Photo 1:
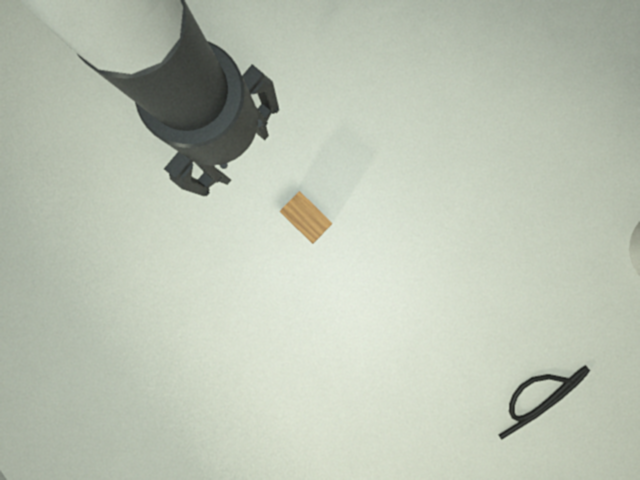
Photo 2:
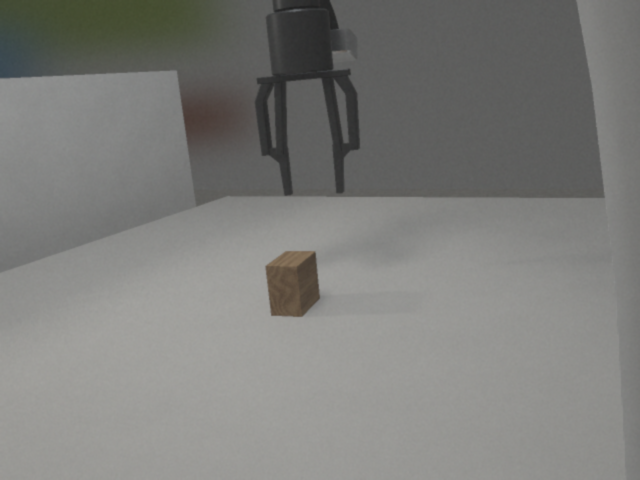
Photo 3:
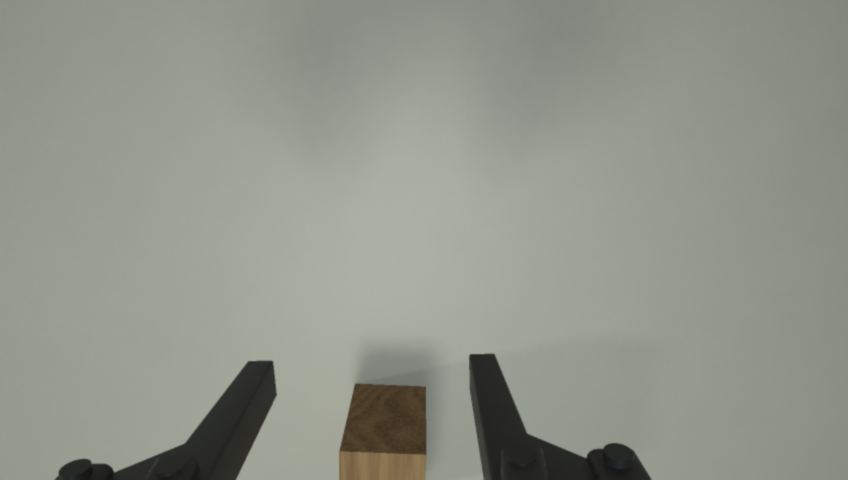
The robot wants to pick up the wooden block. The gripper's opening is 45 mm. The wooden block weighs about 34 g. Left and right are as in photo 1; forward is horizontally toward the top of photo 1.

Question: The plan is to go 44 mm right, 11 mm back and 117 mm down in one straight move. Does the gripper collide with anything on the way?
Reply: Yes.
